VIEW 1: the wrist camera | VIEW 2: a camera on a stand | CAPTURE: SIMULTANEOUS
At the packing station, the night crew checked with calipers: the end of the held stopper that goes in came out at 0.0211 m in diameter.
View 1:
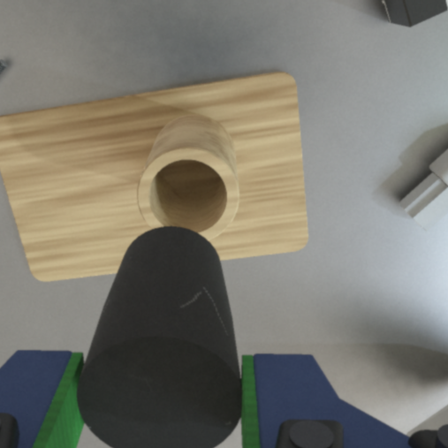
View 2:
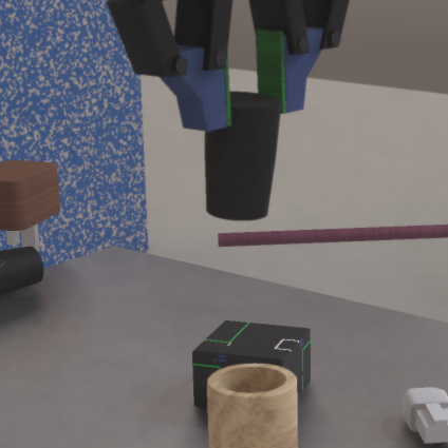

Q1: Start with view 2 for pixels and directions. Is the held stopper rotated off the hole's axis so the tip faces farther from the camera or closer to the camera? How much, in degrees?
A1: Farther, 2 degrees
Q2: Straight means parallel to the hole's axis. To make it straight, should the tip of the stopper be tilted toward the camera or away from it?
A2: The tip should be tilted 2° toward the camera.
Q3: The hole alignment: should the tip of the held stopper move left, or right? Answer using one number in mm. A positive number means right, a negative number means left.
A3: 3.5
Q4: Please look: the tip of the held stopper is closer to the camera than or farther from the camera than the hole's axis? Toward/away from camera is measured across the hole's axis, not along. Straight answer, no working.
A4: Farther
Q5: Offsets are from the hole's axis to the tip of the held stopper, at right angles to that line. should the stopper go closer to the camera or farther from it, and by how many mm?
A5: closer to the camera, 2.9 mm
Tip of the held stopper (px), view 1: (171, 270)
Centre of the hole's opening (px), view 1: (187, 197)
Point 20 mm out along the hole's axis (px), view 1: (183, 225)
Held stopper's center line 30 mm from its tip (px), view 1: (161, 380)
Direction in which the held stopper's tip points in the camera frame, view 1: [0.03, -0.50, 0.87]
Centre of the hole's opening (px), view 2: (252, 379)
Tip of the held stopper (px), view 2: (237, 211)
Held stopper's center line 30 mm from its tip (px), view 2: (242, 114)
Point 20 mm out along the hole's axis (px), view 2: (250, 319)
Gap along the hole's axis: 53.5 mm
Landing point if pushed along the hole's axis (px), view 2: (240, 376)
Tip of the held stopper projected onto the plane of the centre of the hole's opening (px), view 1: (186, 181)
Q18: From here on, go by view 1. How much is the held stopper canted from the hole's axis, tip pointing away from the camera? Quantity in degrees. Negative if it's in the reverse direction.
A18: -4
